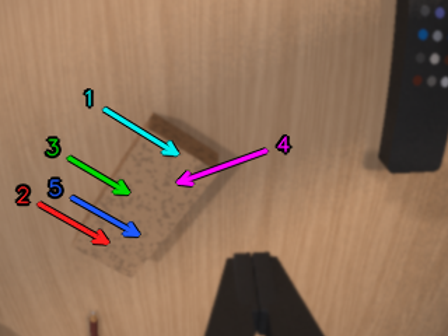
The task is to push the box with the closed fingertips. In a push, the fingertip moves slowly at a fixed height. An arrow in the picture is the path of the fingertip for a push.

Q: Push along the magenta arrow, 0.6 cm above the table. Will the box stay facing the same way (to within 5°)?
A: No.
